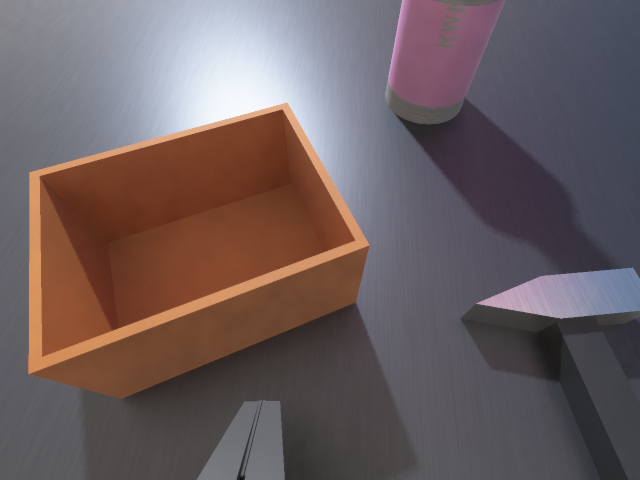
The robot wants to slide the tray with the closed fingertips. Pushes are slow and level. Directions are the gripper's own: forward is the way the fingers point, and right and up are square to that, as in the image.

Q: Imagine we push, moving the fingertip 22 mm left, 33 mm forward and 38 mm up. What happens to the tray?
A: It slides along with almost no turn.

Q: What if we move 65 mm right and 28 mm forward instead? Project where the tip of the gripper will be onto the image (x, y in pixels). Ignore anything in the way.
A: [419, 369]

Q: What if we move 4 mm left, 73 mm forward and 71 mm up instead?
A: [271, 204]

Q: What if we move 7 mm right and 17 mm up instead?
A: [280, 369]
